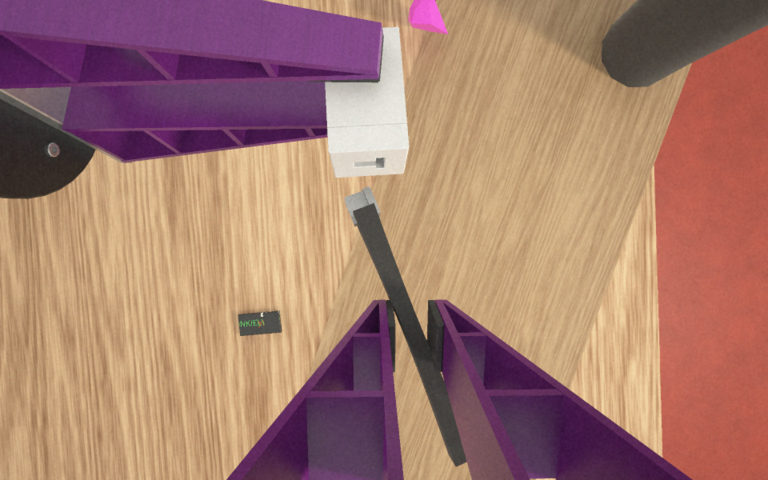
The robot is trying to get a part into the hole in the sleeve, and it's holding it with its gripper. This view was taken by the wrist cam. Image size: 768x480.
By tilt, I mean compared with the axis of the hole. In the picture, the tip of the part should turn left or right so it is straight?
right
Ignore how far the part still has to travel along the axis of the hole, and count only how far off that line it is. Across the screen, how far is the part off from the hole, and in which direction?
4 mm to the left
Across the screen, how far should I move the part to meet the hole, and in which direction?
4 mm to the right
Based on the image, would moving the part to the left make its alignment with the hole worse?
Yes
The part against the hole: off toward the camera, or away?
away
